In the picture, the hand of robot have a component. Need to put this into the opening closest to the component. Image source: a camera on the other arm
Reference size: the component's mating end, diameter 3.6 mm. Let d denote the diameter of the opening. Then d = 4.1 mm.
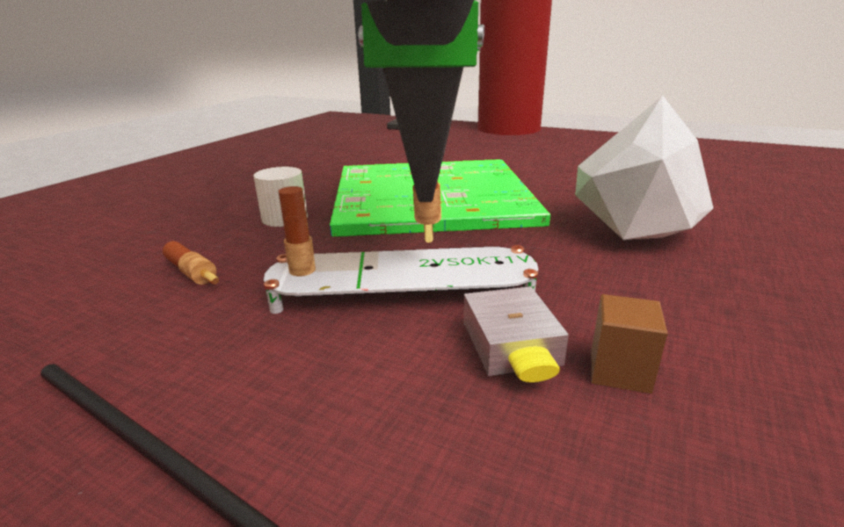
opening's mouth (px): (434, 265)
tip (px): (428, 240)
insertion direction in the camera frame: [0.02, 0.89, 0.45]
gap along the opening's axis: 9.9 mm
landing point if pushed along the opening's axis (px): (429, 261)
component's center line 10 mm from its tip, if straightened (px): (428, 217)
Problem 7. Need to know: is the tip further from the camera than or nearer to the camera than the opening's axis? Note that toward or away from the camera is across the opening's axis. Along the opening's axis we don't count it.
further
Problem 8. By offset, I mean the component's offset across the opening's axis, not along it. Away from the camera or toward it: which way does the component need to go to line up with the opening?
toward
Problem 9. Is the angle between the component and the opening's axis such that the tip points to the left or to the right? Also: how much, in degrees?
1° right
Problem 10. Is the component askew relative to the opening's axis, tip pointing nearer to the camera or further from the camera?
further
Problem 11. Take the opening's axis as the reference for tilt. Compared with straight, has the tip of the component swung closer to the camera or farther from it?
farther
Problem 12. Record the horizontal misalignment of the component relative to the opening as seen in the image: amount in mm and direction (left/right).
2.1 mm left
